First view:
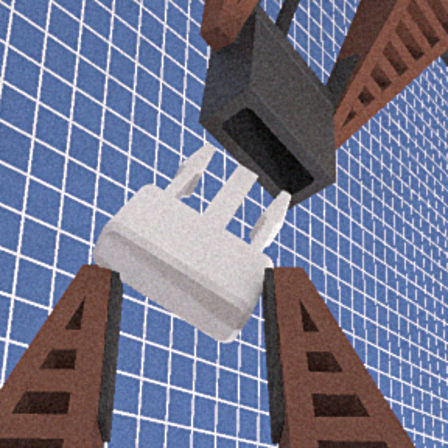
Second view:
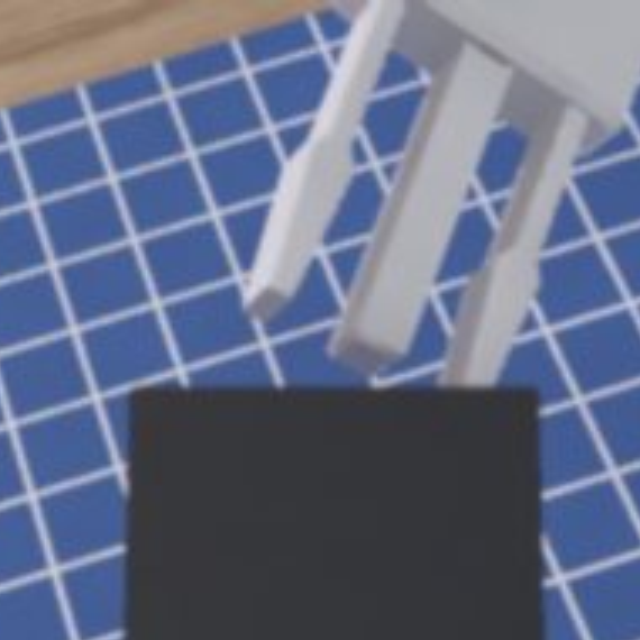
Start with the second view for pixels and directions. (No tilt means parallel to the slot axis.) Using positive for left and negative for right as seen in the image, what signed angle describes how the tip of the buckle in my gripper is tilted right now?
20°

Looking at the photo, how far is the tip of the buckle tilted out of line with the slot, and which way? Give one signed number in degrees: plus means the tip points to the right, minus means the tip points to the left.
-20°

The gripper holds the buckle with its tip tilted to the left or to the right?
The tip is tilted to the left.

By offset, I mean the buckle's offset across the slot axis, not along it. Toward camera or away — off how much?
4.9 mm away from the camera.

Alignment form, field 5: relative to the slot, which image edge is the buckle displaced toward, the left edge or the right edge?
Right edge

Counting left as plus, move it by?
2.3 mm

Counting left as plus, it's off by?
-2.3 mm
